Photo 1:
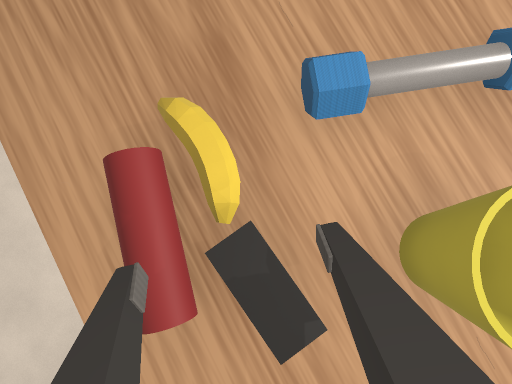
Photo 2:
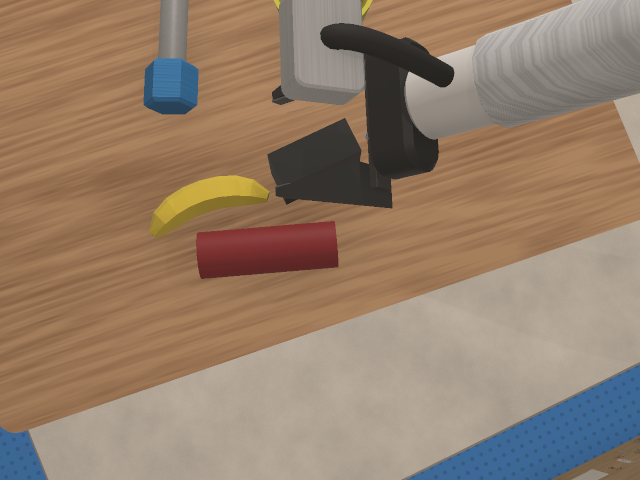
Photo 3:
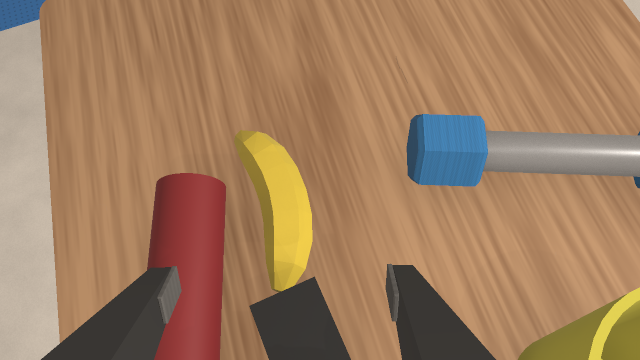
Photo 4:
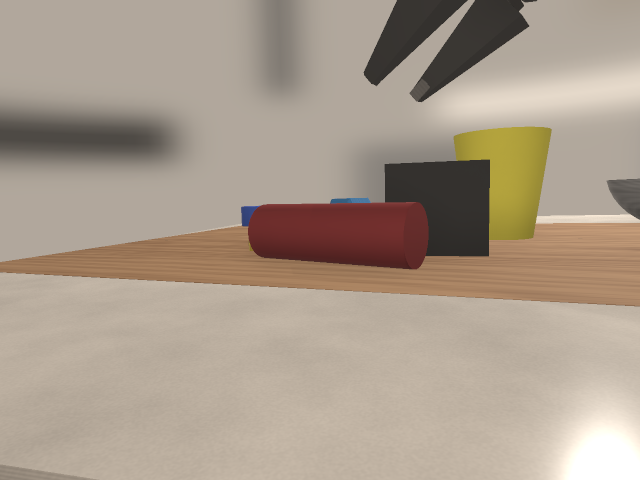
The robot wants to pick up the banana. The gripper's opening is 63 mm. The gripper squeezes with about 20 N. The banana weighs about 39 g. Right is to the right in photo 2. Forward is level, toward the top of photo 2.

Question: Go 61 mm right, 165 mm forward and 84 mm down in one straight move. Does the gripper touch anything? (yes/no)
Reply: yes
